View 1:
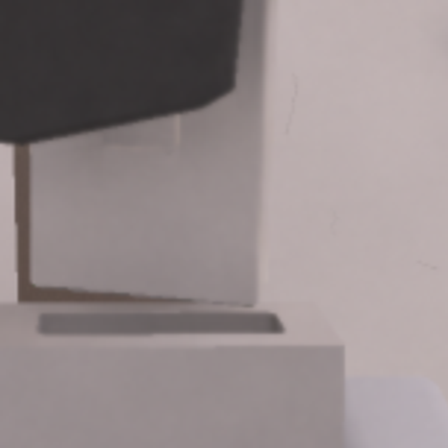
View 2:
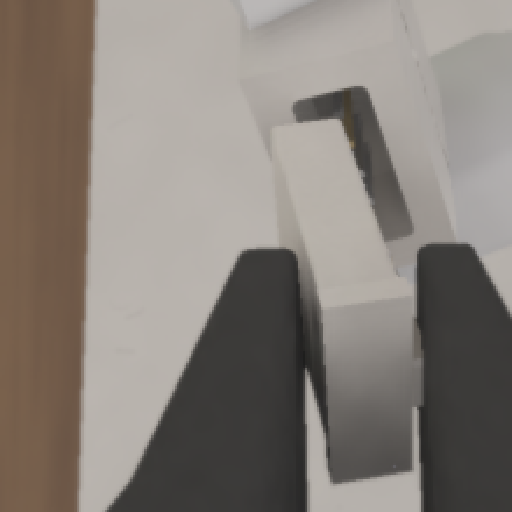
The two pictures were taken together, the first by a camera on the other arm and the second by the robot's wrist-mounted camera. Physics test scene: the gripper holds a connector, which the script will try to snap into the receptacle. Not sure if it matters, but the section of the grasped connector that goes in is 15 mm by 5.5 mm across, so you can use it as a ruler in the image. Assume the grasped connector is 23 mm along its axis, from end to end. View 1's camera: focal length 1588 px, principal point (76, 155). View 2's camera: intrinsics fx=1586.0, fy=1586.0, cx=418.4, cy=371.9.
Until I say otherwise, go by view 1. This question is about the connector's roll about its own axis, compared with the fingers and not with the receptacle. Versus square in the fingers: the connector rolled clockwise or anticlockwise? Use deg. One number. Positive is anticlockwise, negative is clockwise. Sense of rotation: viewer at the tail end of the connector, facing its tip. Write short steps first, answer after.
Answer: Across its tip, its midline runs from (40, 273) to (263, 294)
Square in the fingers, that would run from (40, 273) to (263, 294)
So it's rolled about 0°
Final answer: 0

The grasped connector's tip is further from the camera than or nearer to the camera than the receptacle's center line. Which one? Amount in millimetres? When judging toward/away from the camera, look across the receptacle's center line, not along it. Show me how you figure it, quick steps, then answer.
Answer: View 1: tip at (150, 283), receptacle at (159, 323)
View 2: tip at (309, 200), receptacle at (355, 171)
Let g be the gap along the axis, d the offset away from view 1's camera, and s the offset to the right in view 1
s ≈ -0.6 mm
In view 1 it looks 2.6 mm out along the axis: 0.97 g + 0.23 d = 2.6
In view 2 it looks -3.7 mm across the axis (right is positive): -0.99 d - 0.17 s = -3.7
Solving: g = 1.8 mm, d = 3.8 mm
Final answer: Further, 3.8 mm

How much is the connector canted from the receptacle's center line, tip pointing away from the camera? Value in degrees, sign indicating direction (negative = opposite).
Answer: 10

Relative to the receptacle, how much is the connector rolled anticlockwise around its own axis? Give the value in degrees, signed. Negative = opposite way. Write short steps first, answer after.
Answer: Across its tip, its midline runs from (40, 273) to (263, 294)
Matched to the receptacle, that would run from (36, 283) to (263, 283)
So it's rolled about 14° clockwise
Final answer: -14
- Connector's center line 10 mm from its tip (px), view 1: (152, 139)
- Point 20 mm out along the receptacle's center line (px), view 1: (160, 10)
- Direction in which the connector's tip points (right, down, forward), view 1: [0.00, 0.96, 0.29]
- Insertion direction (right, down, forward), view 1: [0.00, 0.99, 0.13]
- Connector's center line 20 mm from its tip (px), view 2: (361, 366)
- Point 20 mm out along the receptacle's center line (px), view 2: (365, 346)
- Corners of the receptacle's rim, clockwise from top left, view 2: (289, 102), (365, 83), (416, 234), (345, 251)
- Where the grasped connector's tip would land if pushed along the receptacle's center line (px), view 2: (309, 186)
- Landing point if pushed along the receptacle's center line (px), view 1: (150, 309)
